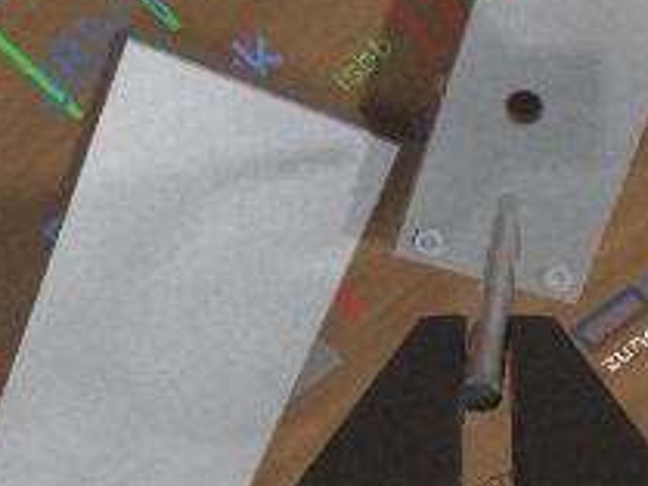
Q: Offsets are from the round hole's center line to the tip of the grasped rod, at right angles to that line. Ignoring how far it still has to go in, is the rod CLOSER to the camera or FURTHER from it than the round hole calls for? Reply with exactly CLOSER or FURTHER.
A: FURTHER
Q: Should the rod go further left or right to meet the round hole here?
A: right
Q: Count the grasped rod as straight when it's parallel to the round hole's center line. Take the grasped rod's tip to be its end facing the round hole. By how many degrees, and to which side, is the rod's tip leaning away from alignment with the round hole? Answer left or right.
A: 3 degrees, right
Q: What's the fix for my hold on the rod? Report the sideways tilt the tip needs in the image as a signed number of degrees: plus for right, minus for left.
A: -3°
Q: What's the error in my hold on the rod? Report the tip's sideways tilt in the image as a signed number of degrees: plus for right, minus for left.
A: 3°
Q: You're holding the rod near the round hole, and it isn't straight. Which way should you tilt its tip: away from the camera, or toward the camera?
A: toward
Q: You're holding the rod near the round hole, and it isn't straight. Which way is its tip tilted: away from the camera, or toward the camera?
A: away
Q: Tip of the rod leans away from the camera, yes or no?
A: Yes
